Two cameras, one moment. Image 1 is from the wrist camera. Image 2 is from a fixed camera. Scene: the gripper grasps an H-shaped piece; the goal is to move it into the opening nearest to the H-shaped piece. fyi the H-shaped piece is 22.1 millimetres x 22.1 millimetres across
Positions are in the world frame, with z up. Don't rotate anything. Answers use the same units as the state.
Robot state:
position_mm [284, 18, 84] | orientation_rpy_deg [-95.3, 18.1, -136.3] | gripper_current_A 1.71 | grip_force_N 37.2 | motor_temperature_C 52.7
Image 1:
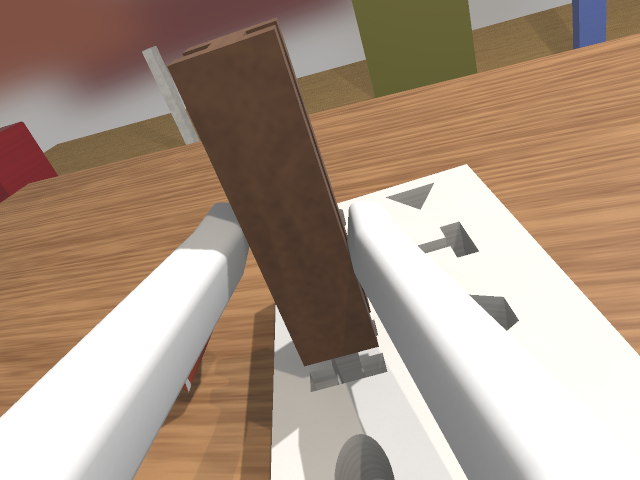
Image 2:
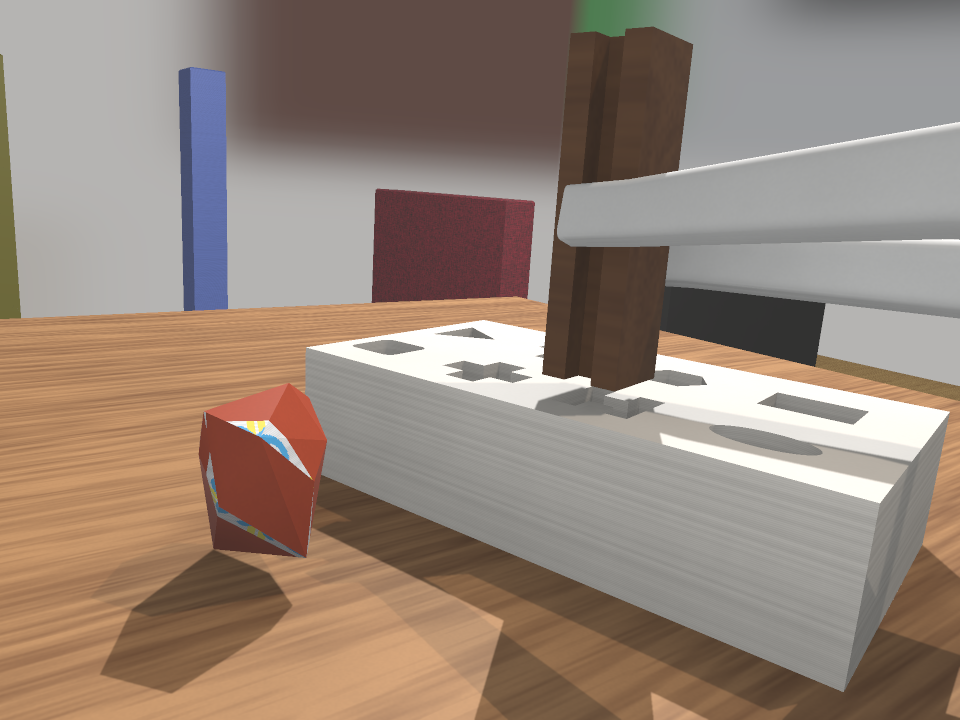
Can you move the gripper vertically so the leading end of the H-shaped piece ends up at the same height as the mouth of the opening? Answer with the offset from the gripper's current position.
[0, 0, -6]
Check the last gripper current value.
1.71 A
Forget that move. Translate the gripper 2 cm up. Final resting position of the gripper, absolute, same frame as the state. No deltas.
[284, 18, 104]
